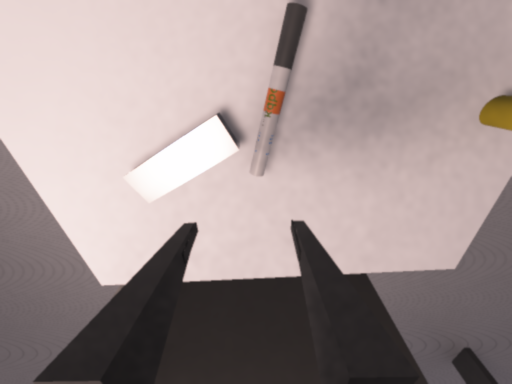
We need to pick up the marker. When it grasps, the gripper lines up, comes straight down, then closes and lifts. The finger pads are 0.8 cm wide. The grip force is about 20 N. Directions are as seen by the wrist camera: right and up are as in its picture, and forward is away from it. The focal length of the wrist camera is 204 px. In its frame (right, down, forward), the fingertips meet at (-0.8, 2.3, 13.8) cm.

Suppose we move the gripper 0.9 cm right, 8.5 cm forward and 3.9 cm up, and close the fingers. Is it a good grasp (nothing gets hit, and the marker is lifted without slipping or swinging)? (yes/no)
no

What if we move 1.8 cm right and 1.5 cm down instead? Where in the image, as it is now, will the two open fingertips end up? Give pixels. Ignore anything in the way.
(224, 248) and (318, 246)

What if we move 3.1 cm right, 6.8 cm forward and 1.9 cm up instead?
(247, 196) and (310, 194)
